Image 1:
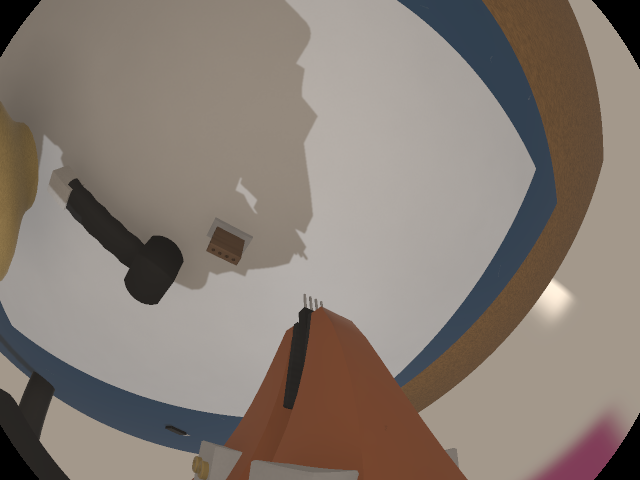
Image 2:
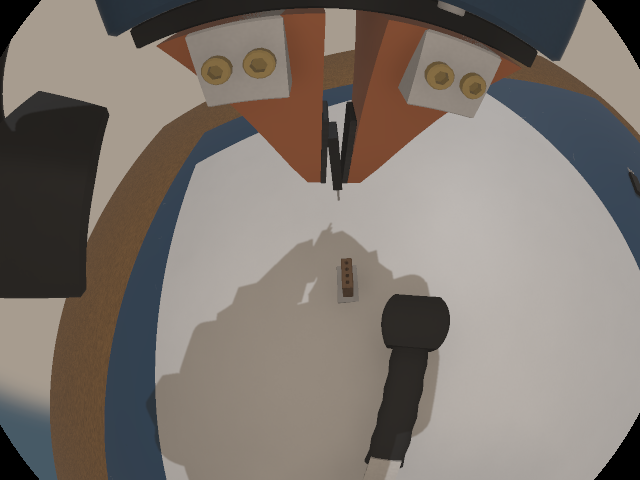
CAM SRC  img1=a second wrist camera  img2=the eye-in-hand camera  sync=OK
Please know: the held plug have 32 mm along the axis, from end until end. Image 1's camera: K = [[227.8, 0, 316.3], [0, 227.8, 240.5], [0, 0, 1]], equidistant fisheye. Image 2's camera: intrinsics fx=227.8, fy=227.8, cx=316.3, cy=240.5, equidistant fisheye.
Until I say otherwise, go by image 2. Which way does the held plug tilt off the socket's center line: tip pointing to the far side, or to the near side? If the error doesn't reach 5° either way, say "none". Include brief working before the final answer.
If it were straight, the held plug would be seen about 44° from end-on
It's seen about 42° from end-on
Its rear end leans 44 - 42 = 2° to the near side, so its tip points to the far side
Final answer: none
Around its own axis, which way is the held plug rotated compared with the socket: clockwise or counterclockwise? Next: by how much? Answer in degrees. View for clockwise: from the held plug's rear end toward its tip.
0°
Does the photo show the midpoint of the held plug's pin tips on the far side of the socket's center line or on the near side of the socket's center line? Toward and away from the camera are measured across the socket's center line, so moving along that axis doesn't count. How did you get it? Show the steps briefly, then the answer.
Image 2: tip at (338, 193), socket at (347, 272)
Image 1: tip at (313, 298), socket at (223, 255)
Let g be the gap along the axis, d the offset away from image 2's camera, and s the offset to the right in image 2
s ≈ -0.8 mm
In image 2 it looks 33.8 mm out along the axis: 0.41 g + 0.91 d + 0.01 s = 33.8
In image 1 it looks 5.6 mm out along the axis: 0.64 g + 0.11 d + 0.76 s = 5.6
Solving: g = 3.6 mm, d = 35.5 mm
Final answer: far side
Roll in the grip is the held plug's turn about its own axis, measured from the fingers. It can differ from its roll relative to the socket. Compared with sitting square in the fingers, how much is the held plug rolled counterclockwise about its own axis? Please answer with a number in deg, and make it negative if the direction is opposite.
0
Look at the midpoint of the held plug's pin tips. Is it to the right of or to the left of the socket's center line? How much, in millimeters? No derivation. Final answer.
0.8 mm left
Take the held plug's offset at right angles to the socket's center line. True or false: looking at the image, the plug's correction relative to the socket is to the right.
True
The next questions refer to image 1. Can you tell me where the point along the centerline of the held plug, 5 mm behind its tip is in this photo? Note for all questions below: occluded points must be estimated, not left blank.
(314, 308)
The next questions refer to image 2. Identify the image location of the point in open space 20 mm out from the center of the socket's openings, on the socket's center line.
(345, 242)
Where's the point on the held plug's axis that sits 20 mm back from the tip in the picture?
(334, 157)
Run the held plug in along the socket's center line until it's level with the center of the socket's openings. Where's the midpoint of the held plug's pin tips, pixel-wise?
(338, 198)
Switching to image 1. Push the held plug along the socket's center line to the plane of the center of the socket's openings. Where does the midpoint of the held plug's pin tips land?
(311, 291)
